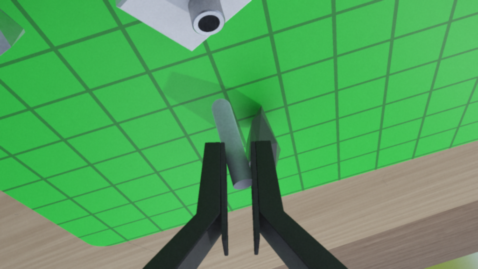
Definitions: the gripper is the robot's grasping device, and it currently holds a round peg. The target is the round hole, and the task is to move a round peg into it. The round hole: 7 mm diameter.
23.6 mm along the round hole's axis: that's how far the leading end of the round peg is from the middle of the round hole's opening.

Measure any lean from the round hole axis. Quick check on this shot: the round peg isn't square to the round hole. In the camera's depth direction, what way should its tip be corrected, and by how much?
Away from the camera, 3°

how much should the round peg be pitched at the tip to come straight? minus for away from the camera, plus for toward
-3°

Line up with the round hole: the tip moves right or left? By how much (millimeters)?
right, 2.7 mm

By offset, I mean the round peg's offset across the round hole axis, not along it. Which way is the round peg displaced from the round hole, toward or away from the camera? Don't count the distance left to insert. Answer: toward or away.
away

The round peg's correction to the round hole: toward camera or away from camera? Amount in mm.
Toward camera, 8.2 mm.
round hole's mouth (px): (208, 23)
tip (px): (218, 100)
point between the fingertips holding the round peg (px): (238, 154)
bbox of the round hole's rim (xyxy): [197, 14, 219, 32]
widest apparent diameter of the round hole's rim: 22 px
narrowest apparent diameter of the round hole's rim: 17 px
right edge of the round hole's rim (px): (219, 21)
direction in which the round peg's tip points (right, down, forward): [-0.26, -0.83, 0.50]
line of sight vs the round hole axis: 43 degrees
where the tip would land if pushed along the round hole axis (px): (205, 44)
